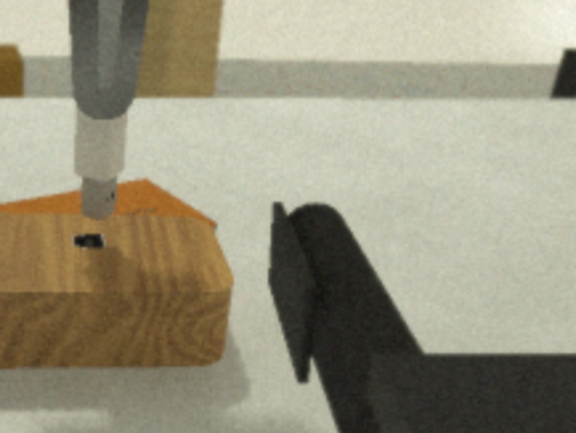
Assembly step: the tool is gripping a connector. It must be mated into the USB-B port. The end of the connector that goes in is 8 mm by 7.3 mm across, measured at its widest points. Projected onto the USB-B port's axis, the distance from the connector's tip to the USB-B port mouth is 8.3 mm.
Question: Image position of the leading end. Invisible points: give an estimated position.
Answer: (96, 213)
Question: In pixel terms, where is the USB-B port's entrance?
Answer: (88, 241)
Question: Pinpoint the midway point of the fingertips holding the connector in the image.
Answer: (100, 105)
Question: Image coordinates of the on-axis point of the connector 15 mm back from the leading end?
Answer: (99, 162)
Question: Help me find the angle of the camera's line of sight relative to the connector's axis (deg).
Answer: 67.3
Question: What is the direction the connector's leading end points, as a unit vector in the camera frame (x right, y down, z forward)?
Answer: [-0.08, 0.93, 0.36]
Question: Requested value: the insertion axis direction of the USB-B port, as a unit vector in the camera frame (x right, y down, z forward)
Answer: [-0.07, 0.92, 0.38]
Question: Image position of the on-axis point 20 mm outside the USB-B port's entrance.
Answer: (91, 174)
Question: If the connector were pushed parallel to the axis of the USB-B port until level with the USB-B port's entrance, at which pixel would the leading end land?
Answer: (95, 240)
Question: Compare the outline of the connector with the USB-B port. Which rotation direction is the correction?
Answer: Counterclockwise
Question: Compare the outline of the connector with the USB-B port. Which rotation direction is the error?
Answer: Clockwise
